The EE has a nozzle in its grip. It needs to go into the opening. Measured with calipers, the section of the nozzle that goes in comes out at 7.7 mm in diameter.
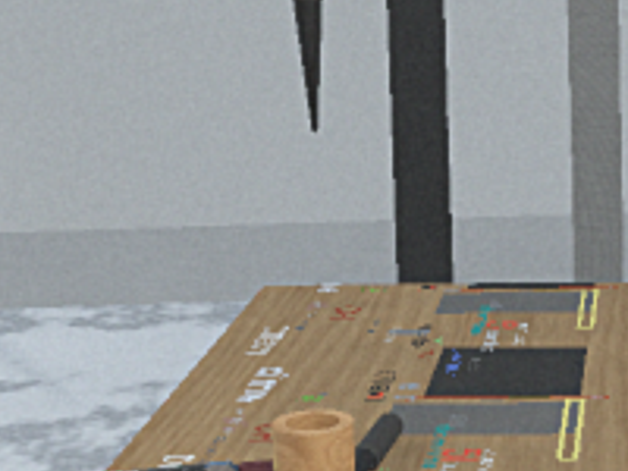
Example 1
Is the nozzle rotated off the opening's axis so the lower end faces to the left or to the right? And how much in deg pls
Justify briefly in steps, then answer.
Lower end at [314, 131]
30 mm back along its center line: [308, 20]
If it were straight, that would be at [309, 17]
The difference has a component of 1.3 px to the left
At about 3.91 px/mm, that's 1.3 / 3.91 = 0.3 mm
Its top leans asin(0.3 / 30) = 1° that way, so its lower end points to the right
So: 1 degree right
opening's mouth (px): [312, 421]
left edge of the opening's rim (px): [284, 423]
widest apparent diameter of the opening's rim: 55 px
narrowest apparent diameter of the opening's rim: 17 px
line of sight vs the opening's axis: 72 degrees
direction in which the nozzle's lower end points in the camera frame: [0.02, 0.96, 0.28]
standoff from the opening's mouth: 77.8 mm
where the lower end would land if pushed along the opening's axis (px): [327, 418]
